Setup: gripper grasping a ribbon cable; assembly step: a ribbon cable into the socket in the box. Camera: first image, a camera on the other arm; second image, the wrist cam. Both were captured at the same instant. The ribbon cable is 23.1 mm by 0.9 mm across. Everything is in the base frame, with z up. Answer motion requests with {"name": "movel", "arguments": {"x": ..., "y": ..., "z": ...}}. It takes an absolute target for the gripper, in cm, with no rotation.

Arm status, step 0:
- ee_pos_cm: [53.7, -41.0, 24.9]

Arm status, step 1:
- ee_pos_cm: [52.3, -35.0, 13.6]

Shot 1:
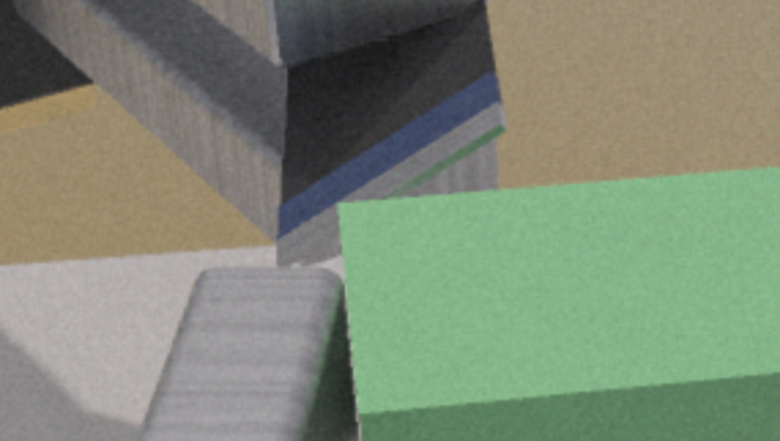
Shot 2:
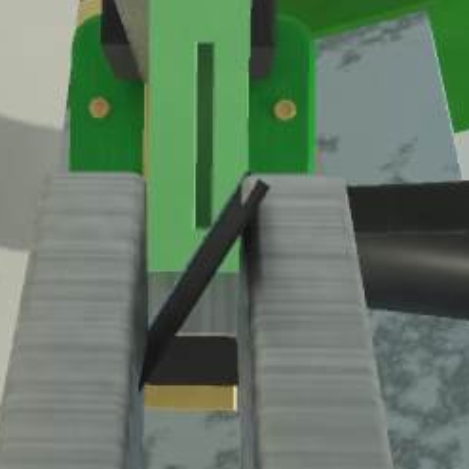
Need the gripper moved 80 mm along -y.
{"name": "movel", "arguments": {"x": 52.3, "y": -43.0, "z": 13.6}}
